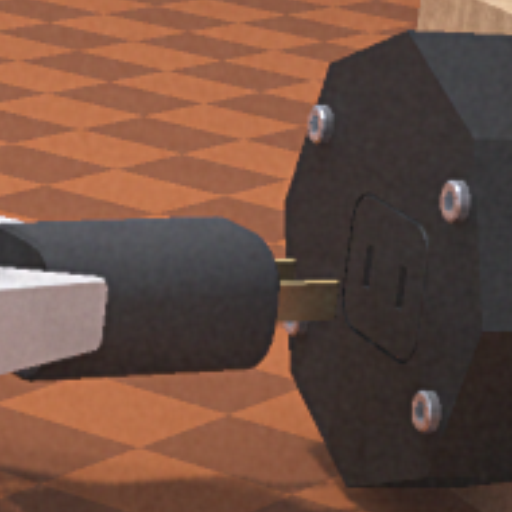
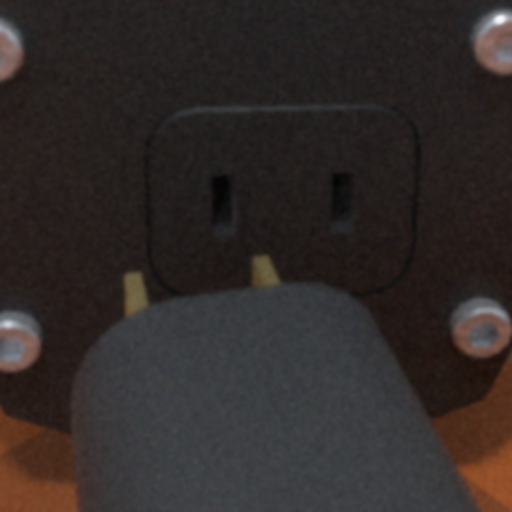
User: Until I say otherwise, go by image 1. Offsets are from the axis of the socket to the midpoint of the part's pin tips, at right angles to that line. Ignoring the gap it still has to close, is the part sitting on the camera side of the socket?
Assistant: No

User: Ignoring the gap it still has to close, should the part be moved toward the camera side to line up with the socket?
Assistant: Yes

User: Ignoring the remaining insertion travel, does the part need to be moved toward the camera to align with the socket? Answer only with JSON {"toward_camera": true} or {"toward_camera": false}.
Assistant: {"toward_camera": true}

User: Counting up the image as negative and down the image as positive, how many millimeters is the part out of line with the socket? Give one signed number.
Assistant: +2.1 mm

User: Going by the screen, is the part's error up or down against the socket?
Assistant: The error is down on the screen.

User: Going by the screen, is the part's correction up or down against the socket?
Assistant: The correction is up on the screen.

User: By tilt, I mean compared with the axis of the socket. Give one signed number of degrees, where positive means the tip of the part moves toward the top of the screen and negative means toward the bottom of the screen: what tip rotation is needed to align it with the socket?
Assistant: -3

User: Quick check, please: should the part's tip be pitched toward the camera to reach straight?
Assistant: Yes
